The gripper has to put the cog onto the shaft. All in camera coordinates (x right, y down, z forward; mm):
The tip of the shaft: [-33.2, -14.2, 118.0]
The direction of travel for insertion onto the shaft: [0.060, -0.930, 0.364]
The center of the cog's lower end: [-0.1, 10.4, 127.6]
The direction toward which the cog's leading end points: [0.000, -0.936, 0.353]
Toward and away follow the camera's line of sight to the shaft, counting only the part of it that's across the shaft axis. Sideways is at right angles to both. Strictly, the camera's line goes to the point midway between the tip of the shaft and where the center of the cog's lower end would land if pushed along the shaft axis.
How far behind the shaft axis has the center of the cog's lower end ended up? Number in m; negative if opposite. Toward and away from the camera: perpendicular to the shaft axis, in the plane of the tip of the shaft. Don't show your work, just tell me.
0.0119
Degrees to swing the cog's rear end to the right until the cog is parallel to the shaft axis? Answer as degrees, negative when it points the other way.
-3
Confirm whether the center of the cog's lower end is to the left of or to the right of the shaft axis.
right
